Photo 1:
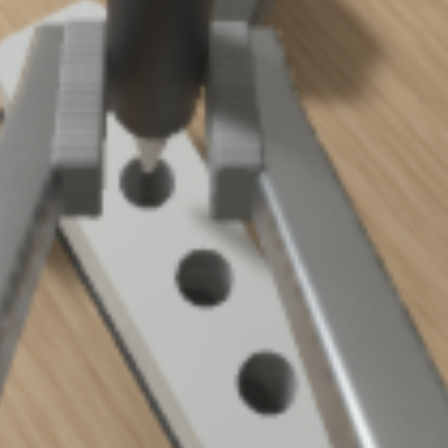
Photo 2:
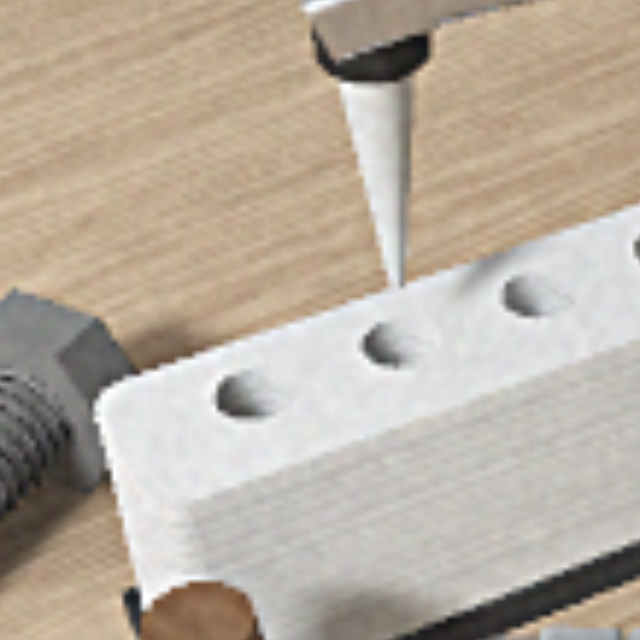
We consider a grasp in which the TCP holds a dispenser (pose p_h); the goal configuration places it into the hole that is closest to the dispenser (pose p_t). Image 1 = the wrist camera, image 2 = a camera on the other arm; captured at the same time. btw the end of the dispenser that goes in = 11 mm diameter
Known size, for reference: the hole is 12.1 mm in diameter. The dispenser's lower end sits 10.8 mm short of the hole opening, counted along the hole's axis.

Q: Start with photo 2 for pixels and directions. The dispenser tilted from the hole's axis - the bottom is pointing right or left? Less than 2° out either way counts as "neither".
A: neither
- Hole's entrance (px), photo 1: (147, 181)
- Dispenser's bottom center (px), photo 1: (148, 167)
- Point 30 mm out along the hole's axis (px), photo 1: (151, 133)
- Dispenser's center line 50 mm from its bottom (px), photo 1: (155, 69)
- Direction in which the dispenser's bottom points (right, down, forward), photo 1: [0.00, 0.46, 0.89]
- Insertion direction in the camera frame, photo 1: [0.00, 0.46, 0.89]
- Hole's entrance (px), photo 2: (401, 342)
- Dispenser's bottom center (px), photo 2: (397, 284)
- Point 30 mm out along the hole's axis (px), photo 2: (383, 172)
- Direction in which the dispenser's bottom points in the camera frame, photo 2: [0.03, 0.70, 0.71]
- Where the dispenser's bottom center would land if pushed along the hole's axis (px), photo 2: (403, 342)
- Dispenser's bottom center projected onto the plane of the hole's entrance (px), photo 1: (147, 183)
